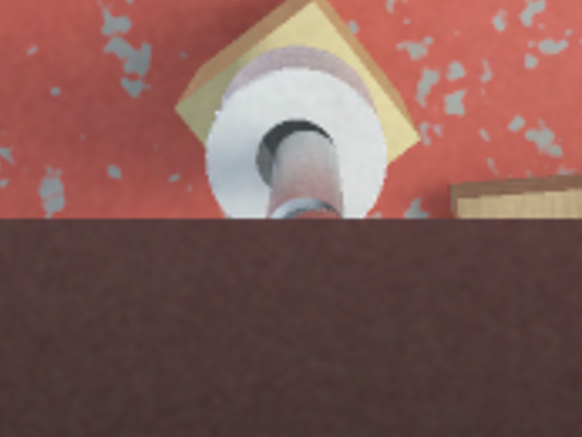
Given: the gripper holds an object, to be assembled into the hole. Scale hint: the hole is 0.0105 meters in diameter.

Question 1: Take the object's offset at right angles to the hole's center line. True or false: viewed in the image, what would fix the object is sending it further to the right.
False

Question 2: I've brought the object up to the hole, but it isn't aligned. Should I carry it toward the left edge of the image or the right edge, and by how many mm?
The left edge, 1.2 mm
